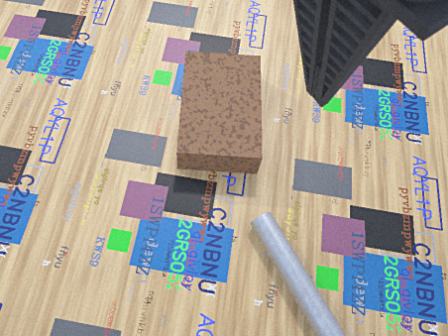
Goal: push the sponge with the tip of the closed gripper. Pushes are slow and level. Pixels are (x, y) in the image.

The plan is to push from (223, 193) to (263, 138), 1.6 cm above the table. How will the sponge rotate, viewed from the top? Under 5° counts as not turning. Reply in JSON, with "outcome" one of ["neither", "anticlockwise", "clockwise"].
{"outcome": "anticlockwise"}
